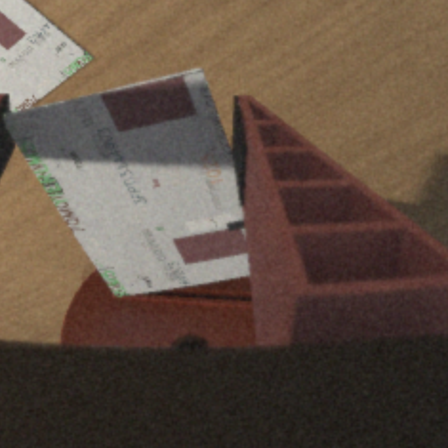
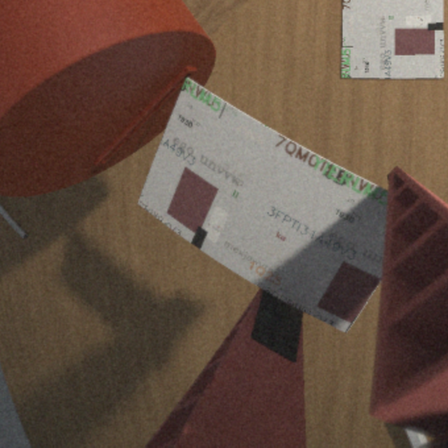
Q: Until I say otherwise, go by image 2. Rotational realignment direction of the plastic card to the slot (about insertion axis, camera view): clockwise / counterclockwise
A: clockwise
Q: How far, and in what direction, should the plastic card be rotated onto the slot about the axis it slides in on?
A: 2 degrees clockwise
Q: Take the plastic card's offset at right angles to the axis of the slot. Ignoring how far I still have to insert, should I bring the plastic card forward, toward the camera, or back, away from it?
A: I should bring it back.
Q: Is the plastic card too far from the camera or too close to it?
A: Too close to the camera, by 4.3 mm.
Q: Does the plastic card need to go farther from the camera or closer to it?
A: Farther from the camera, by 4.3 mm.
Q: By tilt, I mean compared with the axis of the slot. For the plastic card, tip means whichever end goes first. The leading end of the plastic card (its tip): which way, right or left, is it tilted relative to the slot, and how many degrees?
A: Left, 18°
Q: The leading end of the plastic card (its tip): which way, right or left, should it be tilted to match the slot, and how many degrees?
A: Right, 18°
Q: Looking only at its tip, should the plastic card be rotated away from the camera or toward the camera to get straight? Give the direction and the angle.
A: Toward the camera, 12°
